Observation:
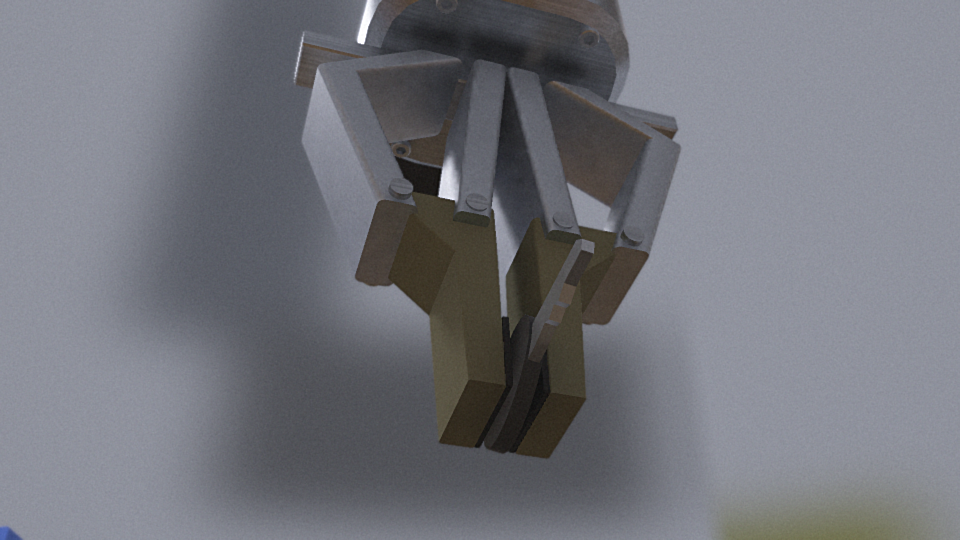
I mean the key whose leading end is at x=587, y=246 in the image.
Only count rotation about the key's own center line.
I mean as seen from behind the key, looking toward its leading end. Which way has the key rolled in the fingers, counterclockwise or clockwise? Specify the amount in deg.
10° counterclockwise
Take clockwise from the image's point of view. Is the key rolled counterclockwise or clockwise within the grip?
Clockwise
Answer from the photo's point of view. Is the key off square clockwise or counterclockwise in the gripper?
Clockwise
